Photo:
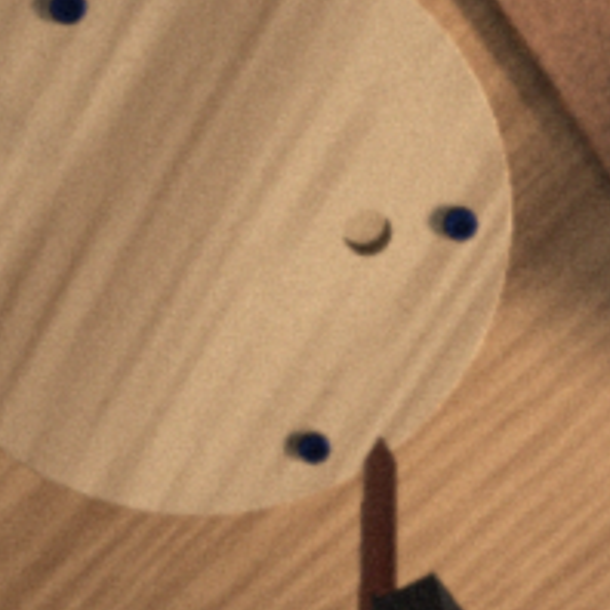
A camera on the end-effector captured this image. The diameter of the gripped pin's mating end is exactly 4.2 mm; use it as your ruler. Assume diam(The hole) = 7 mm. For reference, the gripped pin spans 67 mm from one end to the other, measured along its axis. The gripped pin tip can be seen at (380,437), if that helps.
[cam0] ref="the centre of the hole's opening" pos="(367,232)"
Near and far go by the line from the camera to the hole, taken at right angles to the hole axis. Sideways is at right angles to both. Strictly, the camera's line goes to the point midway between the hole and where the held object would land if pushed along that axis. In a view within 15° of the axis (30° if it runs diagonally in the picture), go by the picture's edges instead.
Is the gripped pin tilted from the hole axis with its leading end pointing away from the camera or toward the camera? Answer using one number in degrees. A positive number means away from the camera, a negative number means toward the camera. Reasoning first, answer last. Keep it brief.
Leading end at (380,437)
30 mm back along its center line: (377,591)
If it were straight, that would be at (420,561)
The difference has a component of 16.2 px away from the camera
At about 8.07 px/mm, that's 16.2 / 8.07 = 2.0 mm
Its back end leans asin(2.0 / 30) = 4° that way, so its leading end points toward the camera
So: -4
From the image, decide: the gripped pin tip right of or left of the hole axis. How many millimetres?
8.6 mm left
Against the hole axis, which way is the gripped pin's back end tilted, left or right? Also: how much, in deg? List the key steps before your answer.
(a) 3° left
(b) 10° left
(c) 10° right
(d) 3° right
Leading end at (380,437)
30 mm back along its center line: (377,591)
If it were straight, that would be at (420,561)
The difference has a component of 51.0 px left
At about 9.58 px/mm, that's 51.0 / 9.58 = 5.3 mm
Its back end leans asin(5.3 / 30) = 10° that way, so its leading end points right
So: b
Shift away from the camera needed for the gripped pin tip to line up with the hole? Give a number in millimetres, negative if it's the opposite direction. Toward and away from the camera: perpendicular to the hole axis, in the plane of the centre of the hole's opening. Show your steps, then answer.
Leading end at (380,437), hole at (367,232)
Gap along the axis ≈ 28.9 mm
Pushed straight in, it lands at (352,353)
Its miss has a component of 106.5 px away from the camera
Scale that way ≈ 6.56 px/mm
Offset = 106.5 / 6.56 = 16.2 mm
So: -16.2
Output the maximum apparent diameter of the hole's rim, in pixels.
49
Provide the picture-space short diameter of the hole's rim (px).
47
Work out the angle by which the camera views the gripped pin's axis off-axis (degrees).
32
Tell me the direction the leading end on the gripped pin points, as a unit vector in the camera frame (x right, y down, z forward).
[0.11, -0.59, 0.80]
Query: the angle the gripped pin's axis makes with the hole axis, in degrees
11
